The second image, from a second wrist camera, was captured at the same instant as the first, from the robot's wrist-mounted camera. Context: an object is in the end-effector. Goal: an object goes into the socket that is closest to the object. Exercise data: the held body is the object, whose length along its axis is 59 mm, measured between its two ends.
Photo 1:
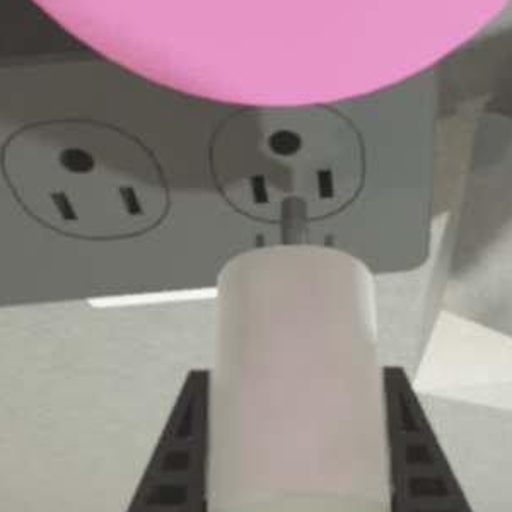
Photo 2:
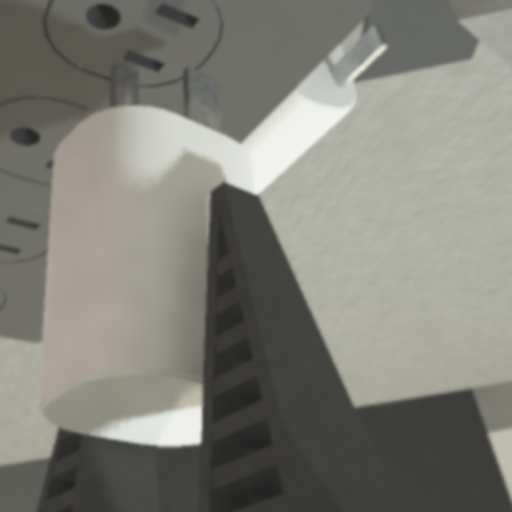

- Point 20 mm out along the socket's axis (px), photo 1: (292, 251)
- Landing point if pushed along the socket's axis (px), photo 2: (153, 35)
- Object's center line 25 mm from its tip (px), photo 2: (155, 205)
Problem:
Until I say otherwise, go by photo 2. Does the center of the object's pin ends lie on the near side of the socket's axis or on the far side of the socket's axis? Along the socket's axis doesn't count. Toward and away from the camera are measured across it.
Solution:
Far side
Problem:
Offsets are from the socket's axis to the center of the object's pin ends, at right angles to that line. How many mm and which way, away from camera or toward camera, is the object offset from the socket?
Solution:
2 mm away from the camera.
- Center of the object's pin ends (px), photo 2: (154, 82)
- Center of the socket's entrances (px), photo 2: (134, 29)
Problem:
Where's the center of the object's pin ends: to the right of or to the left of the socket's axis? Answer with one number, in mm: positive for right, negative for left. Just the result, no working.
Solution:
3
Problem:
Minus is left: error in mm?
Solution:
3 mm
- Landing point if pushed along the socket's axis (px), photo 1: (292, 181)
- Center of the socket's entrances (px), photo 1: (288, 167)
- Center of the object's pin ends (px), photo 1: (294, 226)
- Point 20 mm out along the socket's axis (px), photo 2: (134, 117)
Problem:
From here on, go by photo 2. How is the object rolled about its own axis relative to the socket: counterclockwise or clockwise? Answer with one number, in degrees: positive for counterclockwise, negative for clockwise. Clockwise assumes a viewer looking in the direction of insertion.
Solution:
-6
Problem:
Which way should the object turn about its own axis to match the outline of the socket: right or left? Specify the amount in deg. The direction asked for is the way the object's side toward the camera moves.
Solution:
6 degrees left
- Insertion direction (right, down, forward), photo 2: [-0.07, -0.86, 0.50]
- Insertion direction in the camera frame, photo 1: [-0.08, -0.87, 0.49]
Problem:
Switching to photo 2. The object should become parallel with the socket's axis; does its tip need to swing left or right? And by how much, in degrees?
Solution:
1 degree left
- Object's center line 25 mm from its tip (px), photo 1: (296, 340)
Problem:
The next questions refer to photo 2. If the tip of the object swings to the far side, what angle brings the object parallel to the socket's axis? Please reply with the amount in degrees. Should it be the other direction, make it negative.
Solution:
1
